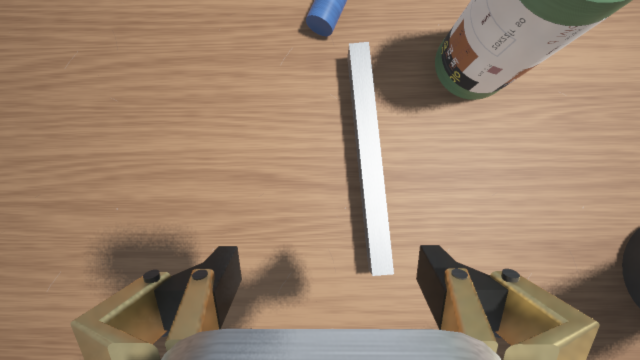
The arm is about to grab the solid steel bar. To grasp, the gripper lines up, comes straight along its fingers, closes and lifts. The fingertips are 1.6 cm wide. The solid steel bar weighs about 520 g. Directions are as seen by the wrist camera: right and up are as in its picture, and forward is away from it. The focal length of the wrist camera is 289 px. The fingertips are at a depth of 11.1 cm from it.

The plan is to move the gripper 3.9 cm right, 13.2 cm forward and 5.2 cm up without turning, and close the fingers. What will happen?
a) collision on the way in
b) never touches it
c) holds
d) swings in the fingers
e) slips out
c
